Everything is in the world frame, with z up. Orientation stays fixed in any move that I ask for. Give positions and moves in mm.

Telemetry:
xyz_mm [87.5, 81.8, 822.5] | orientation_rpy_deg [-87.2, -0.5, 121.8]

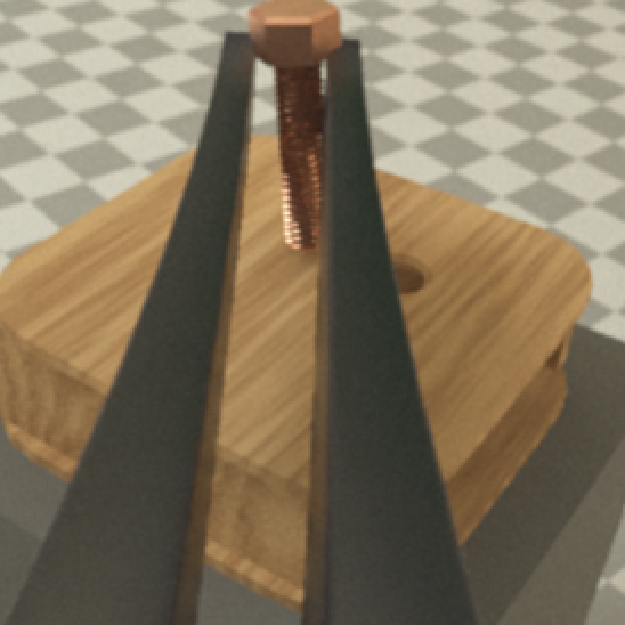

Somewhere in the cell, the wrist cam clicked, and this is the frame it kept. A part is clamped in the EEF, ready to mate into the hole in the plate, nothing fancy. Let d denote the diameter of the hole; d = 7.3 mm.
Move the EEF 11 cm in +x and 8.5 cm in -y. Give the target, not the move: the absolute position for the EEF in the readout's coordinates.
[197.5, -3.2, 822.5]
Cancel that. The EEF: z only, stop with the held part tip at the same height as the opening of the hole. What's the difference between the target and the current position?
[0.0, 0.0, -1.8]
